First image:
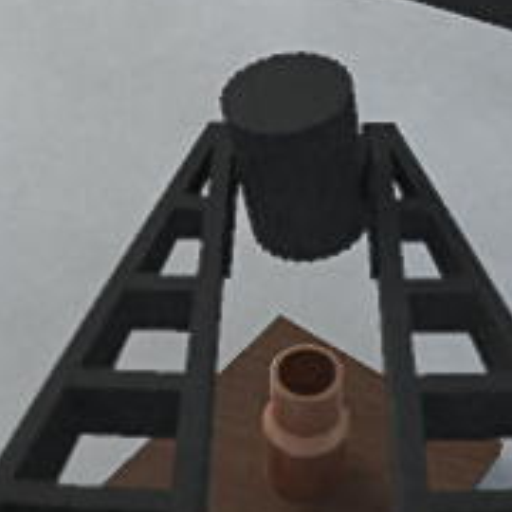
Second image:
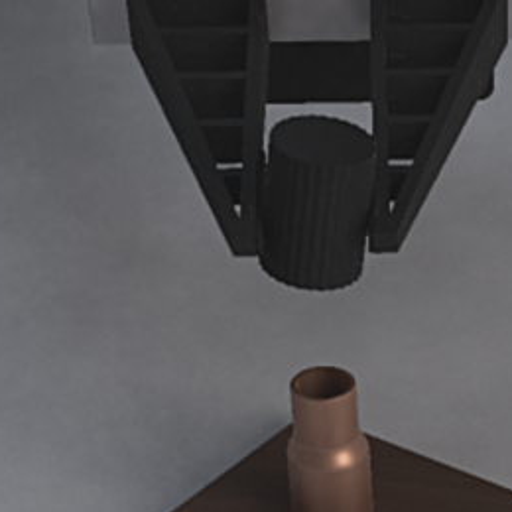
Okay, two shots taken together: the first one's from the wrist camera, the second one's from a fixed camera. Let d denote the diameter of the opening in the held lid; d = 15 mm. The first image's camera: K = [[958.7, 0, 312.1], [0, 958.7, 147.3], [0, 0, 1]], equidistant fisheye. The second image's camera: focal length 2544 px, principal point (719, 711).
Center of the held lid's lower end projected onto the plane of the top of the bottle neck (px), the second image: (321, 403)
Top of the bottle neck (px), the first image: (307, 372)
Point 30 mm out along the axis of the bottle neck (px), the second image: (313, 259)
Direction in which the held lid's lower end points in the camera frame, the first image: [0.14, 0.76, 0.64]

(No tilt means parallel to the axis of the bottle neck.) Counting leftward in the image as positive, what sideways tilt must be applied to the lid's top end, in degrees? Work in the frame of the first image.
-9°

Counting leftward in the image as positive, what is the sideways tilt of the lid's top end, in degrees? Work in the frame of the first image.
9°
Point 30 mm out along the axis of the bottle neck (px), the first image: (309, 265)

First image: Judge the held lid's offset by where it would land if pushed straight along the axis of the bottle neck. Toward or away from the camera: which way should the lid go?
Toward the camera

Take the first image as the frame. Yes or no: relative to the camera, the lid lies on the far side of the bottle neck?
Yes
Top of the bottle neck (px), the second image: (322, 383)
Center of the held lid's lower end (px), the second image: (310, 264)

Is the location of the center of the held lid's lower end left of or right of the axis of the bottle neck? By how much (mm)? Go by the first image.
0.1 mm right

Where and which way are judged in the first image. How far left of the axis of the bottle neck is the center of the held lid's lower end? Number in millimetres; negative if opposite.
-0.1
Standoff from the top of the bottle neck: 33.4 mm
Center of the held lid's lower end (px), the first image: (310, 218)
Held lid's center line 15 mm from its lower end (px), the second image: (317, 198)
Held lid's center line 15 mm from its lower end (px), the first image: (298, 153)
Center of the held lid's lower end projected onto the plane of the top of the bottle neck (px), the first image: (308, 339)
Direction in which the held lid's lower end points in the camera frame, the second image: [-0.19, 0.76, 0.62]

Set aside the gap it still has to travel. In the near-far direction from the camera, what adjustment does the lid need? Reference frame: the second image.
Move it farther from the camera.

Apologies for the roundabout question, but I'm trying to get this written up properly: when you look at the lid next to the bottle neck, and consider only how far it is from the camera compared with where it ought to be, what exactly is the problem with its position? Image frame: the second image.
It's too close to the camera
